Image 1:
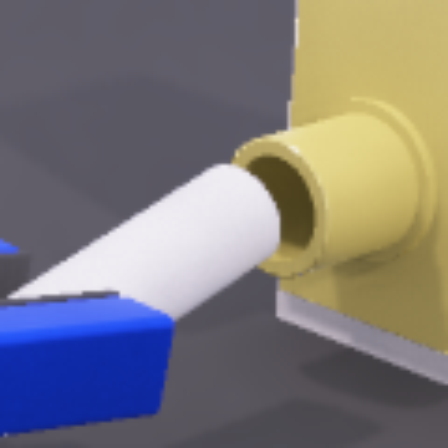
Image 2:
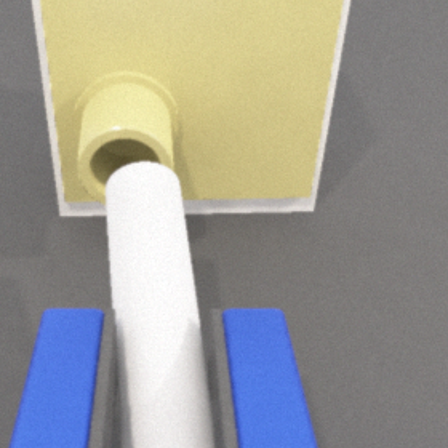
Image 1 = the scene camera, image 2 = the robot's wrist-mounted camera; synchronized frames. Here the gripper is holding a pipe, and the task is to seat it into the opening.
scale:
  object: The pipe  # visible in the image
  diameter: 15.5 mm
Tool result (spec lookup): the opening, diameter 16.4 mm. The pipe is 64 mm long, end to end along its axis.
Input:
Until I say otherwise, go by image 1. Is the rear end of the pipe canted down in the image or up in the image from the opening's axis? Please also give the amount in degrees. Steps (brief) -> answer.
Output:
Tip at (239, 213)
20 mm back along its center line: (149, 272)
If it were straight, that would be at (142, 242)
The difference has a component of 30.7 px down in the image
At about 7.09 px/mm, that's 30.7 / 7.09 = 4.3 mm
Its rear end leans asin(4.3 / 20) = 12° that way, so its tip points up in the image
Answer: 12 degrees down

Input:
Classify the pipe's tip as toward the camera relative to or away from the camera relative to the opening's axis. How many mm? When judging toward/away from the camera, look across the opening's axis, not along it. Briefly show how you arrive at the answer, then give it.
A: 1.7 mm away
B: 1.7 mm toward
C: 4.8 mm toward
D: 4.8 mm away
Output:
Image 1: tip at (239, 213), opening at (274, 208)
Image 2: tip at (142, 189), opening at (125, 170)
Let g be the gap along the axis, d the offset away from image 1's camera, and s the offset downward in image 1
s ≈ -0.8 mm
In image 1 it looks 5.1 mm out along the axis: 0.7 g + 0.71 d = 5.1
In image 2 it looks 3.7 mm across the axis (right is positive): -0.85 d + 0.52 s = 3.7
Solving: g = 12.2 mm, d = -4.8 mm
Answer: C

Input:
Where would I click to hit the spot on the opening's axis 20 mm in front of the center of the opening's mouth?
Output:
(181, 236)

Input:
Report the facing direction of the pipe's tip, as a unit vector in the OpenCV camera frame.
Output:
[0.67, -0.43, 0.60]

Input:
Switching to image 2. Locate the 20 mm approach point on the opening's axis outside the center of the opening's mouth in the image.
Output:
(124, 224)

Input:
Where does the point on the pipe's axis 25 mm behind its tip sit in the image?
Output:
(152, 286)

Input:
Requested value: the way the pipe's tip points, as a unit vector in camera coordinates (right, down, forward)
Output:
[-0.09, -0.82, 0.56]

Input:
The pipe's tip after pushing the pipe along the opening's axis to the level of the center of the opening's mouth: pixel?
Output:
(142, 158)

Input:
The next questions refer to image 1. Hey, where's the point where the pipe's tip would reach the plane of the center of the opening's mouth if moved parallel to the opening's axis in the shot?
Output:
(294, 196)

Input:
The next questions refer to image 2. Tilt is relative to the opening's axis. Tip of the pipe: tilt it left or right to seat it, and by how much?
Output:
Right by 4°

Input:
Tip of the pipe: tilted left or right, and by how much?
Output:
Left by 4°
